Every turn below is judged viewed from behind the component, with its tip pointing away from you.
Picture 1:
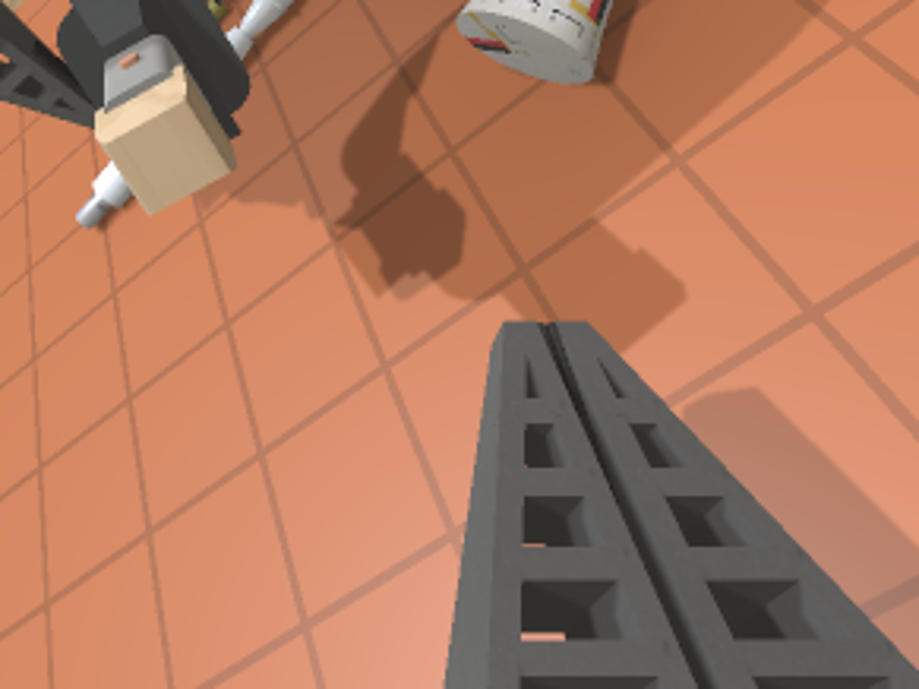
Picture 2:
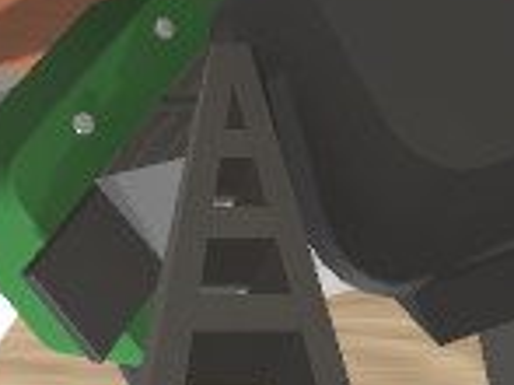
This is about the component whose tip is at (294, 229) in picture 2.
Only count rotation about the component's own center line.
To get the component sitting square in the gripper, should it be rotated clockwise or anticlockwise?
Clockwise
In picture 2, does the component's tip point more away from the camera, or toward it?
Away
